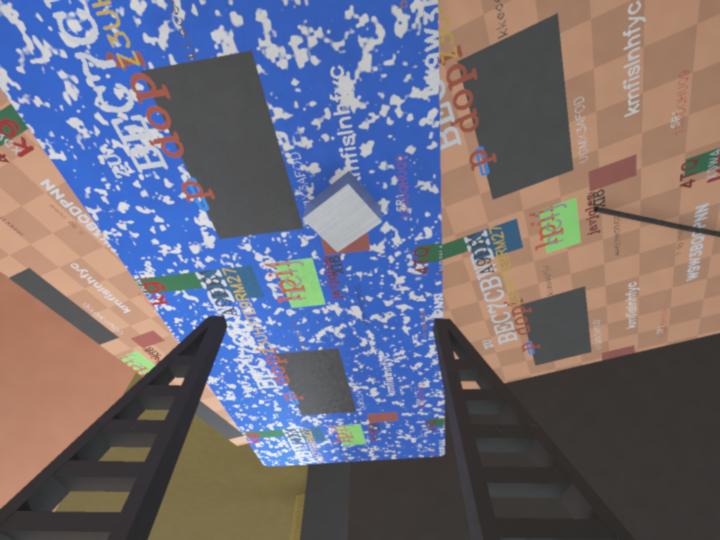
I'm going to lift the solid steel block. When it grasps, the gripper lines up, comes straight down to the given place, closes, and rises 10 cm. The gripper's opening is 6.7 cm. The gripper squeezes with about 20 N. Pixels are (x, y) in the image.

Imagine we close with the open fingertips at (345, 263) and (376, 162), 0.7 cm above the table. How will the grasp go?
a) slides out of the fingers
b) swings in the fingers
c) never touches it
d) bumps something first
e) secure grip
a
